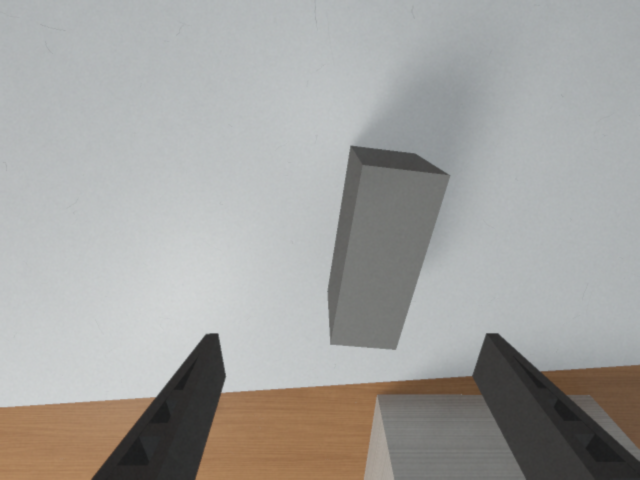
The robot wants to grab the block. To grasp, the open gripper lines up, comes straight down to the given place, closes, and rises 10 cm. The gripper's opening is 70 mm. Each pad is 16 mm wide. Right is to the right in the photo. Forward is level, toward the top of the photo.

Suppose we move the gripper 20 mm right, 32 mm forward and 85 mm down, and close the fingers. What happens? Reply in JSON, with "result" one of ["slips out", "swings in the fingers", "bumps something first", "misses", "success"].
{"result": "success"}

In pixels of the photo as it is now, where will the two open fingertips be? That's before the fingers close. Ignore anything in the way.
[305, 165] and [451, 167]

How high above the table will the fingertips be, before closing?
9 mm

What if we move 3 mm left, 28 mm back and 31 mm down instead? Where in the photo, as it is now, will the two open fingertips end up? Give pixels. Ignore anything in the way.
[247, 347] and [420, 347]

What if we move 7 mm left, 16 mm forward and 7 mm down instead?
[194, 293] and [453, 293]

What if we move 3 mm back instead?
[224, 364] and [476, 363]

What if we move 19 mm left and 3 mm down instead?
[156, 349] and [406, 348]
